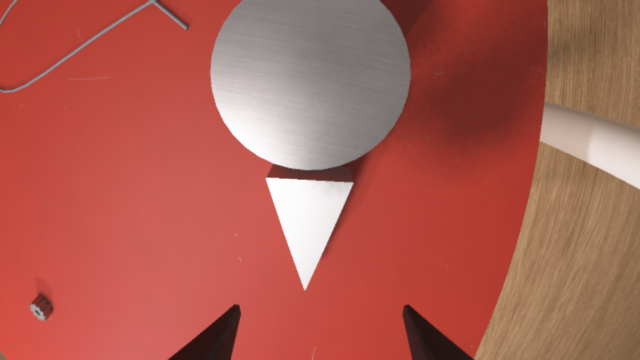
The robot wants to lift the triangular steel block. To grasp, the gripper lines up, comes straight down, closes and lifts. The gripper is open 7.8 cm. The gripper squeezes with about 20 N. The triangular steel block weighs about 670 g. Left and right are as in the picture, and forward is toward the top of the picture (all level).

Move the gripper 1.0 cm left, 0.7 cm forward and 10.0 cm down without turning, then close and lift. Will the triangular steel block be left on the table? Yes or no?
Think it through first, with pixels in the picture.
Open fingertips: (256, 207) and (361, 208)
Their height above the table: 1.5 cm
Way in: clear.
The fingers overlap it by 1.9 cm from their tips.
Width at the pads: 4.2 cm
Once gripped, the pads press on it about 15° from head-on.
Weight: about 670 g
Center of mass: (308, 211), 0.2 cm horizontally from the middle of where it's gripped
The pads can hold that.
Answer: No
